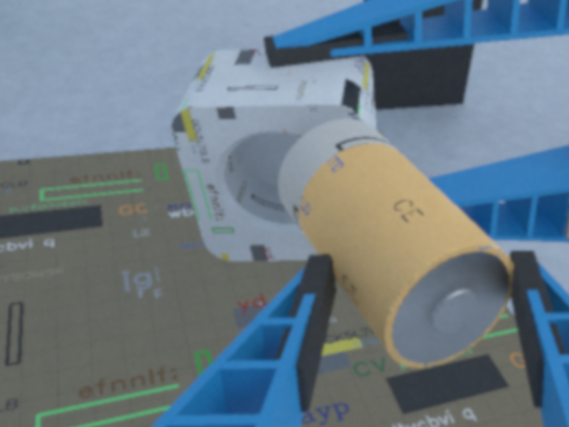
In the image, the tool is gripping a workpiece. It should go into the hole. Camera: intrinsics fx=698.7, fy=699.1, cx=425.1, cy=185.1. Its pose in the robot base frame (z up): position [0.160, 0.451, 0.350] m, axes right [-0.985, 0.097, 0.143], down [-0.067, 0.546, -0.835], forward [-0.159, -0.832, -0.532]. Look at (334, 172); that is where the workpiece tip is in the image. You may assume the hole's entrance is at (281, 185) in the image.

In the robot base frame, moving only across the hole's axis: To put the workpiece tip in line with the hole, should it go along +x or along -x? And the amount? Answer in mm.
15.4 mm +x

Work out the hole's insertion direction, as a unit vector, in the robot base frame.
[-0.08, -0.99, 0.10]

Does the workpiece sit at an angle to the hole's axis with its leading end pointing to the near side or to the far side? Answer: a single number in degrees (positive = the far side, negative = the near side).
11.7

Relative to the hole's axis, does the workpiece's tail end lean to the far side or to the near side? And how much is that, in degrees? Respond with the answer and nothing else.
11.7° to the near side

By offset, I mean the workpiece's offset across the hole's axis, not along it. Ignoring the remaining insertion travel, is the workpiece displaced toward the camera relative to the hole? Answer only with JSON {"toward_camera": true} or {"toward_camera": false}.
{"toward_camera": true}

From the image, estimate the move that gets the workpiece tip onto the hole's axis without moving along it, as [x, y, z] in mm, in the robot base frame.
[15.4, -2.5, -13.2]

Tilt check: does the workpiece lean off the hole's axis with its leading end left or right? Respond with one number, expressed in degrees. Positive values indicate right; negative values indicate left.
-28.4

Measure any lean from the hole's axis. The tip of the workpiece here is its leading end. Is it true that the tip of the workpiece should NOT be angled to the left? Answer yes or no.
yes

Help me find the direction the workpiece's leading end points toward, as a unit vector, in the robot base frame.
[0.42, -0.91, -0.03]

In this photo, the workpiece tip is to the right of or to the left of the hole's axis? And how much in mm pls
13.8 mm right

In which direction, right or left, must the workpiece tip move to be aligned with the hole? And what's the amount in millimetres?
13.8 mm left

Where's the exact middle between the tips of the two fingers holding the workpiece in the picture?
(422, 271)

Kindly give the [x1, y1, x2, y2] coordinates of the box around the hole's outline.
[222, 137, 339, 228]

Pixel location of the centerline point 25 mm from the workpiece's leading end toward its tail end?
(376, 220)

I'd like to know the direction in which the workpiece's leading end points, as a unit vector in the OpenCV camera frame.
[-0.51, -0.49, 0.70]

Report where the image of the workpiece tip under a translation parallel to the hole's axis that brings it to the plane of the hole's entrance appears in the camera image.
(337, 154)

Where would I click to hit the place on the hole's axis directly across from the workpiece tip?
(277, 202)

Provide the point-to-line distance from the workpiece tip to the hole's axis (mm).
20.4
